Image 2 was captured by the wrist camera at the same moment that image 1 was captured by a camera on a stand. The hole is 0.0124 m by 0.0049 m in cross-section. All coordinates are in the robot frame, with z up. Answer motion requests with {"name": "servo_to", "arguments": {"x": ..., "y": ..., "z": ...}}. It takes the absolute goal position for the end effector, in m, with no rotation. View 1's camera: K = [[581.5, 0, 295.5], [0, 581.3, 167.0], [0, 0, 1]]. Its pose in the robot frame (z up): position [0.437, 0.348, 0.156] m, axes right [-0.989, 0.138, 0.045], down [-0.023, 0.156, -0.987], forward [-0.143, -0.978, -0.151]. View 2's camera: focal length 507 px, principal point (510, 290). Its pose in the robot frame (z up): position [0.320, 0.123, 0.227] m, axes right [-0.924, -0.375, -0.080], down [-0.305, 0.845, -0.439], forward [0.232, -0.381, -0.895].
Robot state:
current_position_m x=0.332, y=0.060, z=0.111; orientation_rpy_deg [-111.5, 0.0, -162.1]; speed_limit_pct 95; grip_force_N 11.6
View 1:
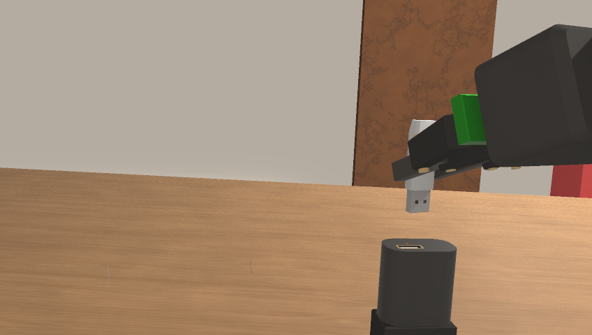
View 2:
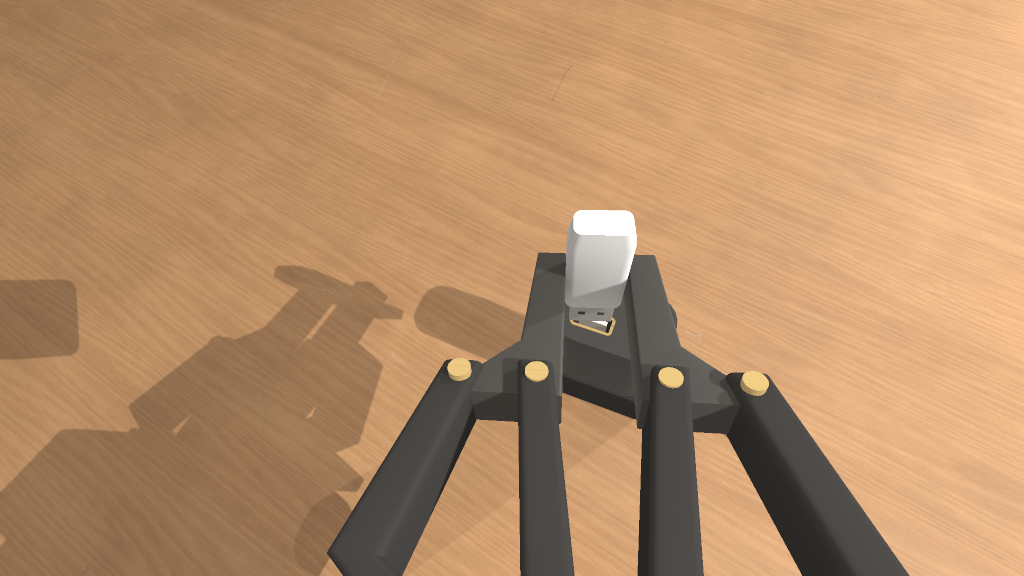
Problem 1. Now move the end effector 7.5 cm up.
{"name": "servo_to", "arguments": {"x": 0.332, "y": 0.060, "z": 0.186}}
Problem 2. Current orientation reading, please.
[-111.5, 0.0, -162.1]
